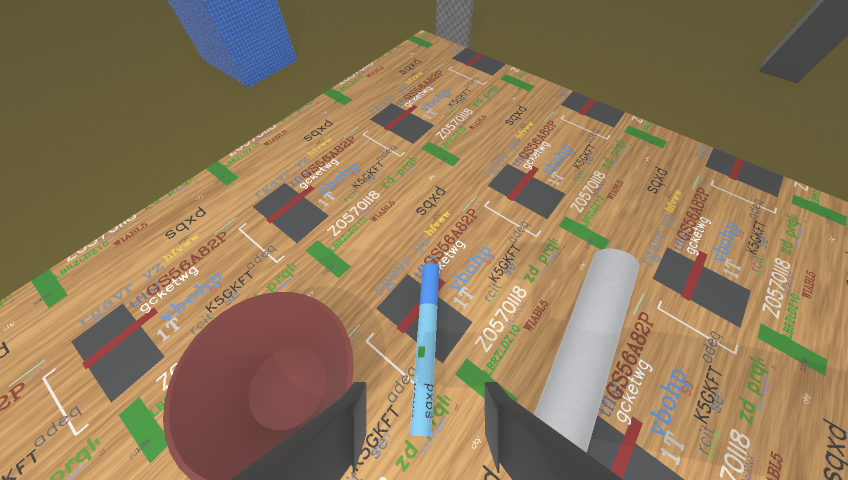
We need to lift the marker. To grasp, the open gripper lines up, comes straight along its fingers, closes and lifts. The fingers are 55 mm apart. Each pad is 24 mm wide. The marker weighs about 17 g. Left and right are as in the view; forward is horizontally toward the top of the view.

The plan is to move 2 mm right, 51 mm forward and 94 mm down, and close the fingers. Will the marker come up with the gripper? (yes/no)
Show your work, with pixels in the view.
Open fingertips: [394, 344] and [462, 344]
Their height above the table: 25 mm
Way in: clear.
Between the pads: nothing. They close 3 mm short of it.
Answer: no

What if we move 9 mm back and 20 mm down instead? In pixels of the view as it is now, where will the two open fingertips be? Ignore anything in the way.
[371, 431] and [480, 431]

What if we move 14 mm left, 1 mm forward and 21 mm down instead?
[345, 407] and [450, 407]

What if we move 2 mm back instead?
[366, 412] and [484, 411]

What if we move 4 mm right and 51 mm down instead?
[386, 413] and [477, 413]
